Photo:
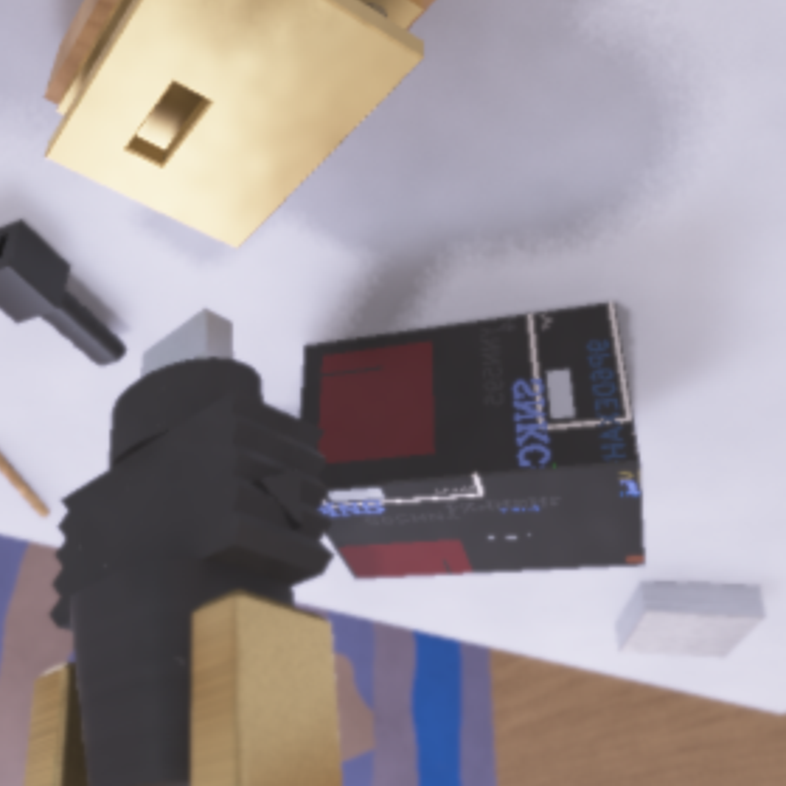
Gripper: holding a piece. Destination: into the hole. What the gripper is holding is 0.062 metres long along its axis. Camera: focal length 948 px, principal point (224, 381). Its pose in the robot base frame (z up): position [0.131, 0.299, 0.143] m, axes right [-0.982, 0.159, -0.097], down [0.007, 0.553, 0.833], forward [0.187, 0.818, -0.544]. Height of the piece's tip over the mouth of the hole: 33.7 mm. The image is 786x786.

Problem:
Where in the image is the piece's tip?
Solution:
(186, 336)
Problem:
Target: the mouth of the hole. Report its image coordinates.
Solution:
(167, 126)
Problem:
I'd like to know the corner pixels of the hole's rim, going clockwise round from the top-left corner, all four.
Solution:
(173, 82), (210, 102), (161, 166), (126, 149)
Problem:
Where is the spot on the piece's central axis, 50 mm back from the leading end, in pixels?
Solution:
(180, 687)
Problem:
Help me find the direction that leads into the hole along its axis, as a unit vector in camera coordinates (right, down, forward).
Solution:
[0.10, -0.83, 0.54]
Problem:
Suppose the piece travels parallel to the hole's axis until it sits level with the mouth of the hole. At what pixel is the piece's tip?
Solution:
(210, 170)
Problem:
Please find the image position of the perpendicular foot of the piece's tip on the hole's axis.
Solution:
(135, 295)
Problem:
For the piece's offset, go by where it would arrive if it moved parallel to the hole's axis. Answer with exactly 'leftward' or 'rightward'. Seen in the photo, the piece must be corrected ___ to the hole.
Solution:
leftward
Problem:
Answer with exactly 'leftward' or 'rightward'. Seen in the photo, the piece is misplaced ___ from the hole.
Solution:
rightward
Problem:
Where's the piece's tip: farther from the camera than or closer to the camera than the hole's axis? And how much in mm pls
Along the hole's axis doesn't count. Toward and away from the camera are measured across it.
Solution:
farther, 8 mm
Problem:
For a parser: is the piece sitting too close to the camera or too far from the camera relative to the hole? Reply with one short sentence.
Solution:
It is too far from the camera.
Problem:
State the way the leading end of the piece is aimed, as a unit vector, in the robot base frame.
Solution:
[0.11, -0.01, -0.99]
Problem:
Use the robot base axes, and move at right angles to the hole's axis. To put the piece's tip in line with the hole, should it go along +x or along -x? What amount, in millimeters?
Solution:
+x, 5 mm
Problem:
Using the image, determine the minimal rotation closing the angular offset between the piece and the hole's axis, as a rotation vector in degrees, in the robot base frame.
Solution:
[1, 6, 0]
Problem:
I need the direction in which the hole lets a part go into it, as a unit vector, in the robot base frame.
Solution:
[0.00, 0.00, -1.00]
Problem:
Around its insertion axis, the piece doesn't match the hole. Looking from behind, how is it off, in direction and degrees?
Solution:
Clockwise by 10.1°
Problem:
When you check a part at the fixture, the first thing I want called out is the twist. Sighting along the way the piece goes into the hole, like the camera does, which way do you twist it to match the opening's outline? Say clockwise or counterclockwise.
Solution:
counterclockwise
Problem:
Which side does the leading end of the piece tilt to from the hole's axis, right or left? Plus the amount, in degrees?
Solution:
left, 6.0°
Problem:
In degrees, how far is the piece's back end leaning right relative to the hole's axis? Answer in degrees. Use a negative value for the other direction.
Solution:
6.0
